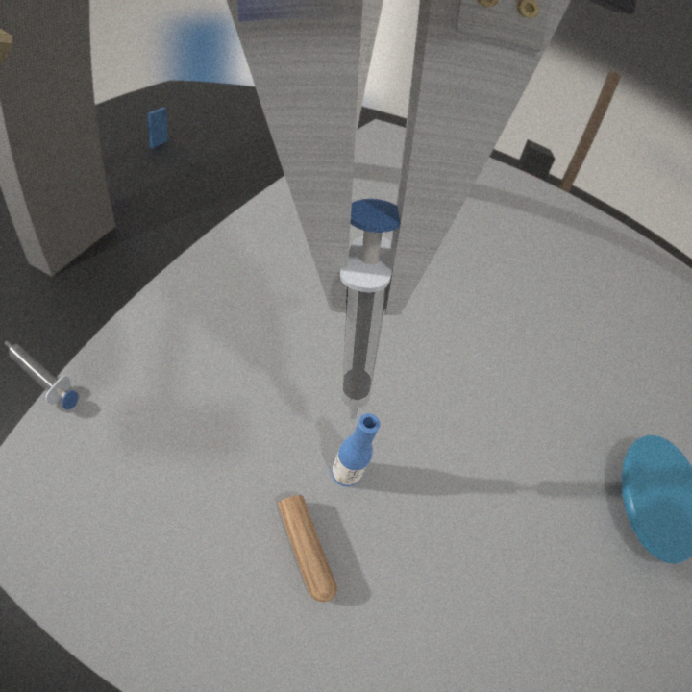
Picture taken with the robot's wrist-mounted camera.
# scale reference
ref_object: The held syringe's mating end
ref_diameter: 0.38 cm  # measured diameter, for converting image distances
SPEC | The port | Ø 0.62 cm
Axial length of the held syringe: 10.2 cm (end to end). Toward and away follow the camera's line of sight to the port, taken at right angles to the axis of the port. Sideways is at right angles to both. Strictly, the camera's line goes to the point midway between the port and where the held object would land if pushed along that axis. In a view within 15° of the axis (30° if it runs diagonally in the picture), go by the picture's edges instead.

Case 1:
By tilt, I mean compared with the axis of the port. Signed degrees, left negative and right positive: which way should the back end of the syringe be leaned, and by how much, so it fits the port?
+6.3°
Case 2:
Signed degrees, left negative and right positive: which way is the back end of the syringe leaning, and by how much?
-6.3°
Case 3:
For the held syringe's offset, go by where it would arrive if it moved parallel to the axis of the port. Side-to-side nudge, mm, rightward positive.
8.1 mm
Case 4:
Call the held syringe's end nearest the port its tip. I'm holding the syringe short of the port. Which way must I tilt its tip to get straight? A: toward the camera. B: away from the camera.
A
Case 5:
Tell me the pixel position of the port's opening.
[369, 422]
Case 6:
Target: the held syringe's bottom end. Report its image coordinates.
[353, 416]
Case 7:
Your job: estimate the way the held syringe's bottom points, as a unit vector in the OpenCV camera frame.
[-0.04, 0.64, 0.77]
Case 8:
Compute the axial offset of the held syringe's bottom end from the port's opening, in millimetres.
3.5 mm
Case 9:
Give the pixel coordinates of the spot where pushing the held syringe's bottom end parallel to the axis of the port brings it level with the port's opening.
[351, 420]
